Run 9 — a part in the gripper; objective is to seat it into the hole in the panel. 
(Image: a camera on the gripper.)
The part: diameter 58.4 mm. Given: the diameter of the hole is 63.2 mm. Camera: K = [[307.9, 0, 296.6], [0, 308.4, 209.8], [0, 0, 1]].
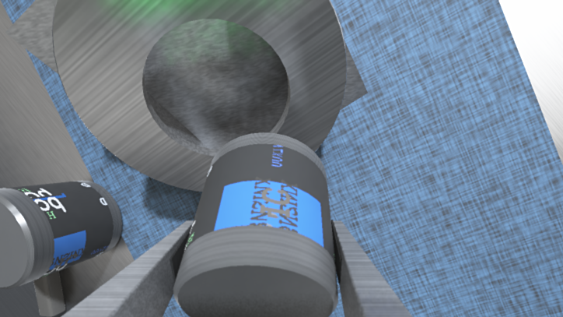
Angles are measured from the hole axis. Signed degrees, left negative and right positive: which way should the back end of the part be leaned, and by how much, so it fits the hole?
+10°
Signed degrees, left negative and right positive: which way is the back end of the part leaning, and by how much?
-10°
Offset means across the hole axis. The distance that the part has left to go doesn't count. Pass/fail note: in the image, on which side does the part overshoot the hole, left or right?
Right
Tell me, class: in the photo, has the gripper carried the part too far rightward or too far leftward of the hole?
It has carried it too far rightward.
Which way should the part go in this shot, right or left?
It should go left.
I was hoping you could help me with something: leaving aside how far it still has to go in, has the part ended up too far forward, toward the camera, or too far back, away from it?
back
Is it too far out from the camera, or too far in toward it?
Too far out from the camera, 37 mm.
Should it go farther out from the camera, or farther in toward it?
Farther in toward the camera, 37 mm.
